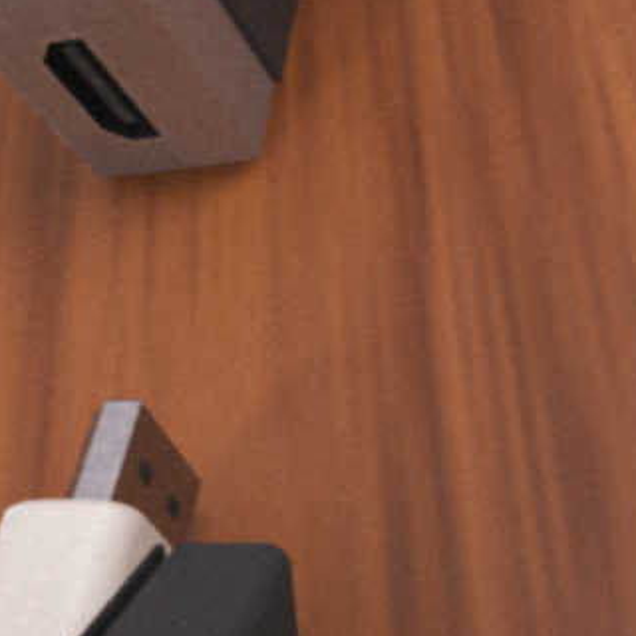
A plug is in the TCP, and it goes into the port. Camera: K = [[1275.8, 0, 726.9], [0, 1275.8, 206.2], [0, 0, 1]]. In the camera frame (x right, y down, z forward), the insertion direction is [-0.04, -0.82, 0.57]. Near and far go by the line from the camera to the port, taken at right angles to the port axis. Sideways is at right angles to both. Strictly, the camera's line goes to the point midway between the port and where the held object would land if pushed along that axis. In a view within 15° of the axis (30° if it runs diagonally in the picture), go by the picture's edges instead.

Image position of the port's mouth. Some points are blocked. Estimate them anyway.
(98, 93)
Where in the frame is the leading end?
(146, 440)
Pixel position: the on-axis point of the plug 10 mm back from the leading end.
(109, 561)
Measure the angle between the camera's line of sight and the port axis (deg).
53
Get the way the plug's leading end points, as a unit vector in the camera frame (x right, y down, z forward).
[0.00, -0.79, 0.61]
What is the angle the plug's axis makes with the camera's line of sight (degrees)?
65
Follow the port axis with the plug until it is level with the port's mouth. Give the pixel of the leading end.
(226, 98)
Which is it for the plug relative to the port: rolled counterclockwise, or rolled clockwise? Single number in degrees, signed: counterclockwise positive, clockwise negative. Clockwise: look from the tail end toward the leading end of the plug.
-8
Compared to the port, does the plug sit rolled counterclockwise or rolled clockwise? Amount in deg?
8° clockwise
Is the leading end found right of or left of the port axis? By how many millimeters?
10.9 mm right
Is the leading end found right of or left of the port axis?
Right
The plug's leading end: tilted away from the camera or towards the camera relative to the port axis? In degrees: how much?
1° away
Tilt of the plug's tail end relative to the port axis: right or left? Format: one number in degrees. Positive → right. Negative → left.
-3
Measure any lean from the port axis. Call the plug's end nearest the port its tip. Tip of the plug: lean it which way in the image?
Left
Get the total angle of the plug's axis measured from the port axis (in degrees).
4
